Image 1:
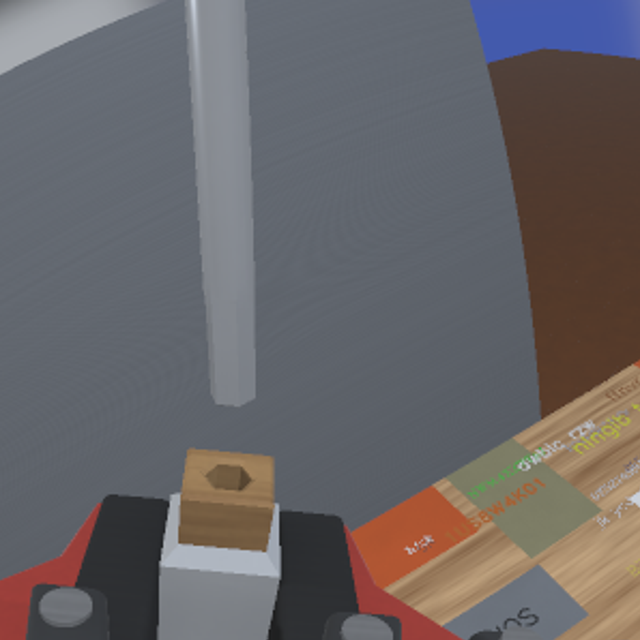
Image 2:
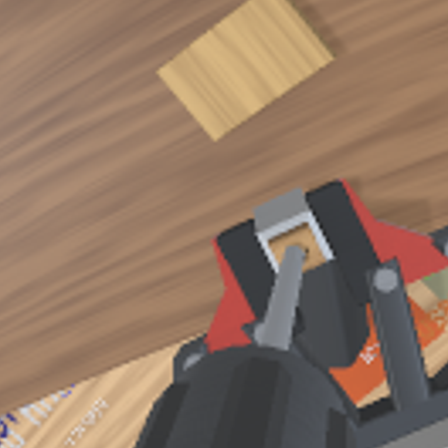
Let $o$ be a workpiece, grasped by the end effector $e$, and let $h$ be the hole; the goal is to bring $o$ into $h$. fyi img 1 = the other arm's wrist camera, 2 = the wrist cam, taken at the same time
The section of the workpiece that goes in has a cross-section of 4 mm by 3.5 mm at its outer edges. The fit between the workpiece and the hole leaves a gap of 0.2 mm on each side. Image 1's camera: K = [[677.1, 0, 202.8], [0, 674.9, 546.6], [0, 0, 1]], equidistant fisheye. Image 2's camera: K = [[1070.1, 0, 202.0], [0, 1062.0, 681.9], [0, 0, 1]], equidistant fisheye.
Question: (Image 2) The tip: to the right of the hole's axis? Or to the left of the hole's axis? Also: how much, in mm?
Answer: 1 mm left

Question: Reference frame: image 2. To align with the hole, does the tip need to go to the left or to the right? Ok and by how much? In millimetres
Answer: 1 mm right

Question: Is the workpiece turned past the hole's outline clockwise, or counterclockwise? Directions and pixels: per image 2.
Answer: clockwise

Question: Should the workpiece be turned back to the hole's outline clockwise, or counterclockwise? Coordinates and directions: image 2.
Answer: counterclockwise

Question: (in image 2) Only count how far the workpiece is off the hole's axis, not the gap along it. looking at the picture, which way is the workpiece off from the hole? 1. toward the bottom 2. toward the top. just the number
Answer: 2

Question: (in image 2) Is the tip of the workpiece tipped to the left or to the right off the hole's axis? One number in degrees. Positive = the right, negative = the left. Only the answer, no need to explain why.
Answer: 6

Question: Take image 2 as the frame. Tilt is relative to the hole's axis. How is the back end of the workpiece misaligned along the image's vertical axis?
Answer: Tilted down
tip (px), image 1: (233, 397)
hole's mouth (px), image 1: (229, 473)
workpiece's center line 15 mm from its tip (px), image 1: (226, 232)
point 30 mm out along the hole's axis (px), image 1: (265, 139)
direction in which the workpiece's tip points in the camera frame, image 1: [0.06, 0.72, 0.69]
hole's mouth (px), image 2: (297, 253)
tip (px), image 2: (294, 254)
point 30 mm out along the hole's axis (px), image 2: (308, 291)
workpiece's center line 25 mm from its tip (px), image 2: (285, 294)
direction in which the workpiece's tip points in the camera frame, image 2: [0.13, -0.61, 0.78]
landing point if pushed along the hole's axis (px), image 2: (292, 247)
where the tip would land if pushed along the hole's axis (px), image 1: (226, 463)

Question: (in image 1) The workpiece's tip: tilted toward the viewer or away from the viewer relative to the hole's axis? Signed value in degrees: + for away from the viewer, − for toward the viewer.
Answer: 0
